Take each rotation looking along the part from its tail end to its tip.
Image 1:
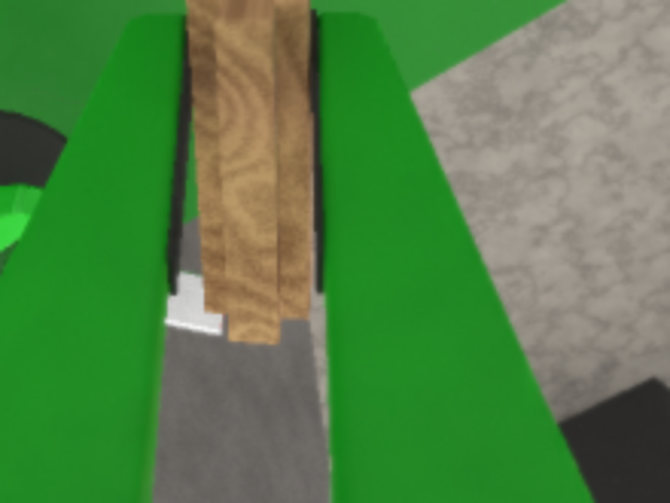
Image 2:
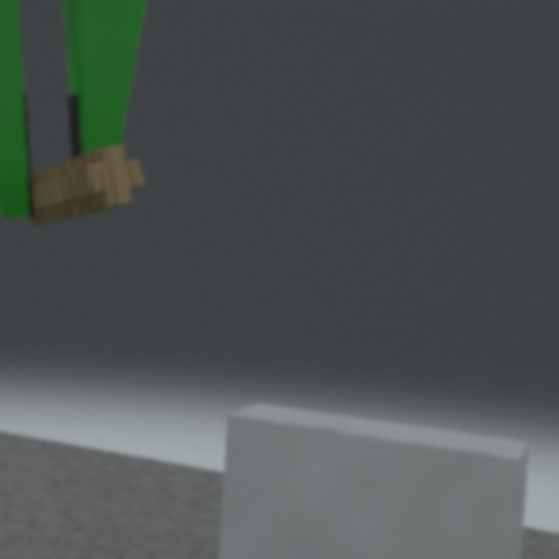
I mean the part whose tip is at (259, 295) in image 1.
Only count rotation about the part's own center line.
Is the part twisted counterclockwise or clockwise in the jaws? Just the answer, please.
clockwise
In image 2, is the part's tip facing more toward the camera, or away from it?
toward
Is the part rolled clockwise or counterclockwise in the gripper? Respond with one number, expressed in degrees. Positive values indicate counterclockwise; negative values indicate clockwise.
-5
